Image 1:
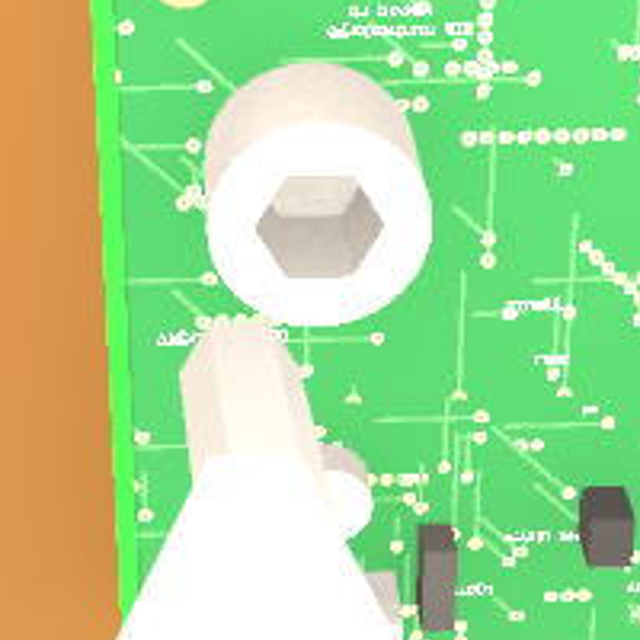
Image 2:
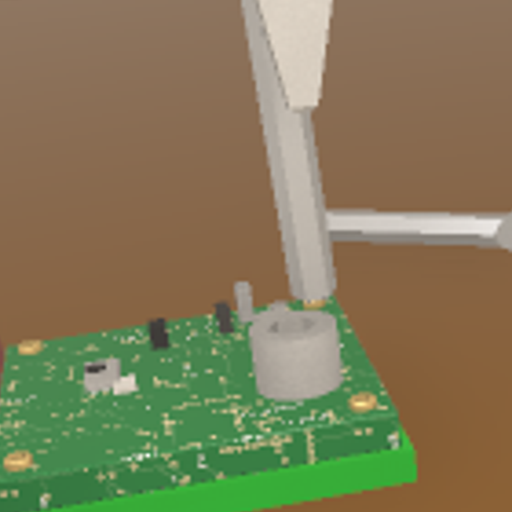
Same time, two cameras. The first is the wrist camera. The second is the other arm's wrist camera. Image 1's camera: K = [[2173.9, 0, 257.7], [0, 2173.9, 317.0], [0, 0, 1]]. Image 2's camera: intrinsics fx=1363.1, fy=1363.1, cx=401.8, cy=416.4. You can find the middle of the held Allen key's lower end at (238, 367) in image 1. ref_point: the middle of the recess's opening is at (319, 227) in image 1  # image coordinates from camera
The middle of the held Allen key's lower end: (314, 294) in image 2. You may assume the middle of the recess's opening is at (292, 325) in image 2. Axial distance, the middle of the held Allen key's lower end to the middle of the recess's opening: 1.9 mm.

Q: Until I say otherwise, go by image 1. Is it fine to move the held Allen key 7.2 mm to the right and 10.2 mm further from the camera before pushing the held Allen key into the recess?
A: Not yet. That move goes the wrong way. Swing the held Allen key's tail end 3° to the left and 5° further from the camera, pivoting on its leading end. Shift the held Allen key 7.2 mm to the right and 10.2 mm nearer to the camera. Then push it straight in.
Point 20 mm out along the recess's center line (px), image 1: (339, 358)
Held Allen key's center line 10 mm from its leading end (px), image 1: (249, 423)
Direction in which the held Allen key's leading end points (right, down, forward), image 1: [-0.08, -0.38, 0.92]
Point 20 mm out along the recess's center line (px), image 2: (279, 224)
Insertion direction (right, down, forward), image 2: [0.09, 0.91, 0.41]
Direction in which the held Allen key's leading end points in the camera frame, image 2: [0.11, 0.86, 0.50]
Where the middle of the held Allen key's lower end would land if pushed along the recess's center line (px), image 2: (315, 303)
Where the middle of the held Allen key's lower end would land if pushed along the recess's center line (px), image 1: (237, 355)
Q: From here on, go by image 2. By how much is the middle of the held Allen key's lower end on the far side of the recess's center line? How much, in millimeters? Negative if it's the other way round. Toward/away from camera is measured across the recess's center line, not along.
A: 11.4
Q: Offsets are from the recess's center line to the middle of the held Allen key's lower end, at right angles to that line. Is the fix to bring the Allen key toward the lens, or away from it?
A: Toward the lens, 11.4 mm.
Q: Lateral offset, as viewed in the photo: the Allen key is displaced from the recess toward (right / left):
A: Right
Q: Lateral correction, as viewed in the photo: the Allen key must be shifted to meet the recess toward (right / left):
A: Left
